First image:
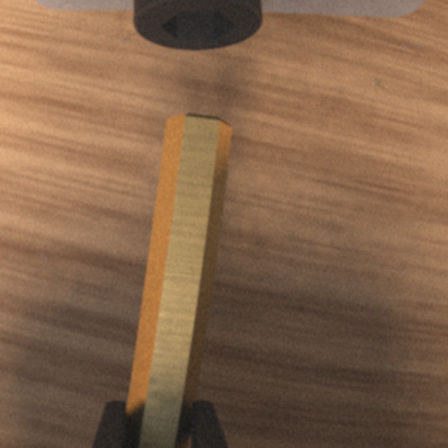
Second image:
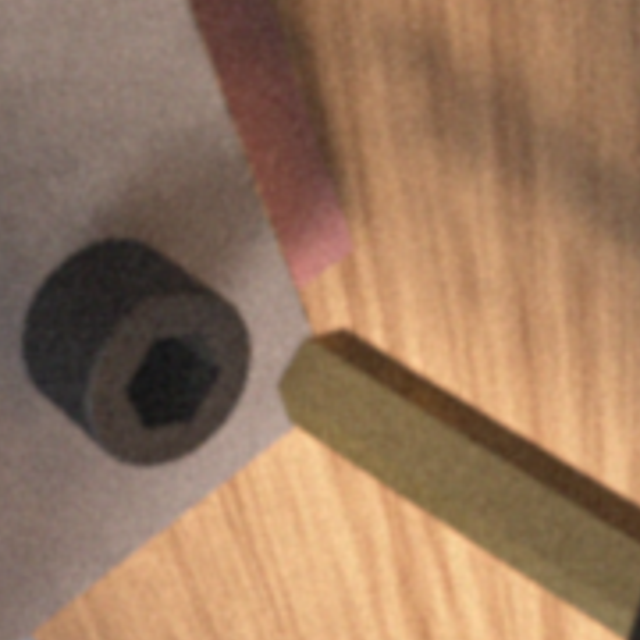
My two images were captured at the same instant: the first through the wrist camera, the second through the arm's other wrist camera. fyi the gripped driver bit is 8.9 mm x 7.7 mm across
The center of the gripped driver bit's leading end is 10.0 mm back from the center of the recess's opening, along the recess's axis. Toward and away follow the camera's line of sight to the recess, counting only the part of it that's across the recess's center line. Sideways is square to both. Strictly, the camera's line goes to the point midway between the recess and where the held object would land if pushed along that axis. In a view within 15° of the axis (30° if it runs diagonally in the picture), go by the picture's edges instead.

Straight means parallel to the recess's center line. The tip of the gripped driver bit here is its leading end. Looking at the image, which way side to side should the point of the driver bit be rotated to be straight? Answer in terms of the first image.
Left

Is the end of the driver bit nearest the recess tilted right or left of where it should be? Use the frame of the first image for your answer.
right

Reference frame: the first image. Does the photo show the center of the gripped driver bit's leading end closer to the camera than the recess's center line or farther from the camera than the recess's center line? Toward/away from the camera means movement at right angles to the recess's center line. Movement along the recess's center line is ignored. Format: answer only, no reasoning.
Farther

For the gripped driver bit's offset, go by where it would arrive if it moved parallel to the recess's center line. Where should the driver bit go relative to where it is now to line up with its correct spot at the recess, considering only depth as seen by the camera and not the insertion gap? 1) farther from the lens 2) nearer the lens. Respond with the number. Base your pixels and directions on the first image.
2

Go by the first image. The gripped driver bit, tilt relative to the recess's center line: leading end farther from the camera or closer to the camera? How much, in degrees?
Closer, 5°

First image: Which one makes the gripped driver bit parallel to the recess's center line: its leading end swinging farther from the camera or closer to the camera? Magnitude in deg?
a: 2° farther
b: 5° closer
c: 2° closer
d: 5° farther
d

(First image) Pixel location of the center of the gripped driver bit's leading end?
[200, 119]

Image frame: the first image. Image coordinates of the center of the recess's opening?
[198, 26]

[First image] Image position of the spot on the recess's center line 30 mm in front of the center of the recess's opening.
[202, 270]

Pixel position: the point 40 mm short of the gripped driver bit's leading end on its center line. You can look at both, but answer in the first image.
[159, 412]

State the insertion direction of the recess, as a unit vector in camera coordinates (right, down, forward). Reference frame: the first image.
[0.01, -0.96, 0.27]

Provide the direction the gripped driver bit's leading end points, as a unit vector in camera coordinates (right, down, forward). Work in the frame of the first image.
[0.13, -0.97, 0.18]

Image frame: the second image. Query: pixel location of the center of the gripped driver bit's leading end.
[312, 371]

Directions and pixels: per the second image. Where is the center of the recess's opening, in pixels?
[173, 381]

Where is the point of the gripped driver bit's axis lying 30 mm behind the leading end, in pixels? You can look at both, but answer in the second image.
[603, 555]

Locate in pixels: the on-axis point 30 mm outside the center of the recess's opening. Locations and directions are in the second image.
[399, 555]

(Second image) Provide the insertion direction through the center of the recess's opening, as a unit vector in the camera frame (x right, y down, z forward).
[-0.70, -0.34, 0.63]

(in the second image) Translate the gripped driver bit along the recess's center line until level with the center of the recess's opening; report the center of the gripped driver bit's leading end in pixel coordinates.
[242, 322]

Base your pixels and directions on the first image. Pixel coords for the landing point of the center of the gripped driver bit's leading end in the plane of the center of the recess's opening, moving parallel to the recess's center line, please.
[198, 50]
